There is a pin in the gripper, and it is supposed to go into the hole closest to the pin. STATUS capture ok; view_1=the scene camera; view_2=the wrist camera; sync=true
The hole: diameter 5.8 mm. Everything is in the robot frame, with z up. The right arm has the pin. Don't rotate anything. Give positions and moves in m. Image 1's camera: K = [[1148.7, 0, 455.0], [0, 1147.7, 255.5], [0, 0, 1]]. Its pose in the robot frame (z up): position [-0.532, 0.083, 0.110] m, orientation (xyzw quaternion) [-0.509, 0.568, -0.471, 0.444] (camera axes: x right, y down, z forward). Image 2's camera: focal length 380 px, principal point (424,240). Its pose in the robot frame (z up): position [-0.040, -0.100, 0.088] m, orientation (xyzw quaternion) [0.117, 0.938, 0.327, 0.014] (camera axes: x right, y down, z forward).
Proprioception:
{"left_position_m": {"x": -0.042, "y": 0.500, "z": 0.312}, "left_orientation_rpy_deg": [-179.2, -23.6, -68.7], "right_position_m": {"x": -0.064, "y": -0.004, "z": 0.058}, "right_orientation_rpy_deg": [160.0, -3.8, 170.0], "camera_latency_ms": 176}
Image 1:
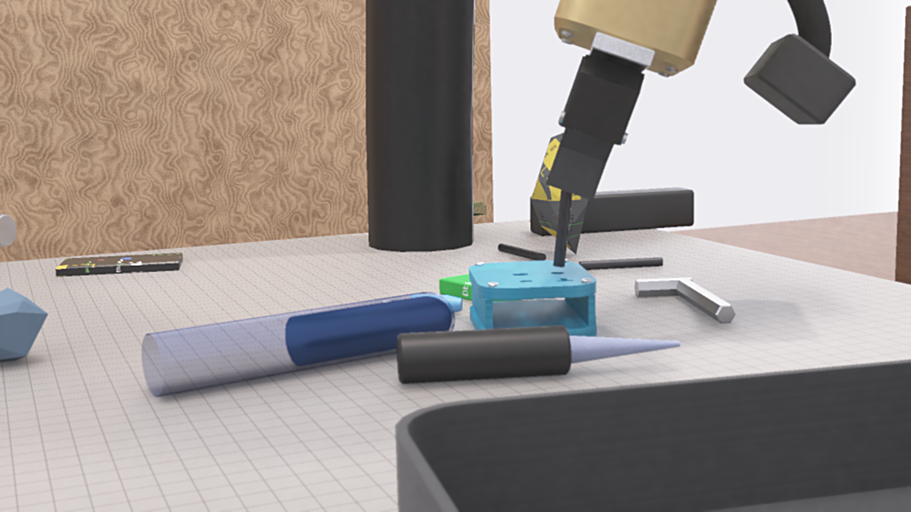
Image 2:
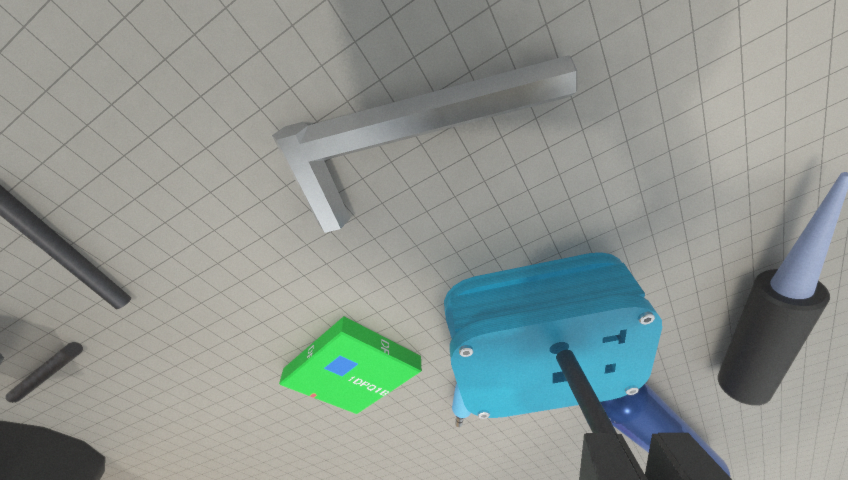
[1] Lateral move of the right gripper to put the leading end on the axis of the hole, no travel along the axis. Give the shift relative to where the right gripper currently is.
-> {"x": 0.000, "y": 0.001, "z": 0.000}
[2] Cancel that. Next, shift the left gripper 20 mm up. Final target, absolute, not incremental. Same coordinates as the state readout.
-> {"x": -0.042, "y": 0.500, "z": 0.332}
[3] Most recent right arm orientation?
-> [160.0, -3.8, 170.0]
